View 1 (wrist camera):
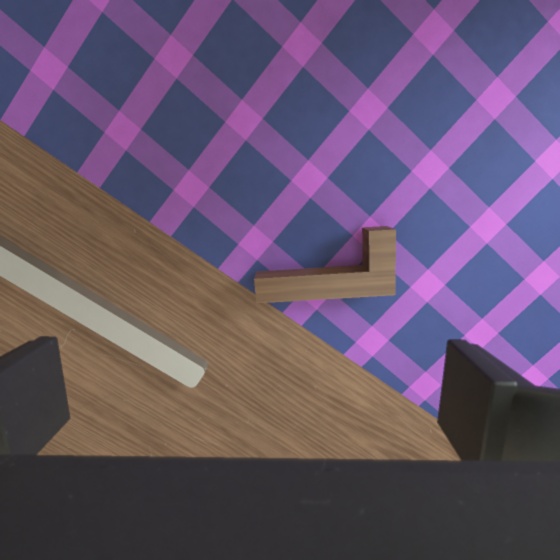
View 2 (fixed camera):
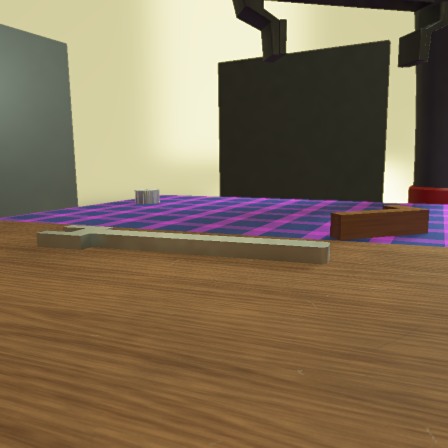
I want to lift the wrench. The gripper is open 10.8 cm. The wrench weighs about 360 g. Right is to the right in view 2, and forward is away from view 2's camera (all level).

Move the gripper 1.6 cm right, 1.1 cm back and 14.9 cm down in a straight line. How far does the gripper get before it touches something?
About 11.8 cm
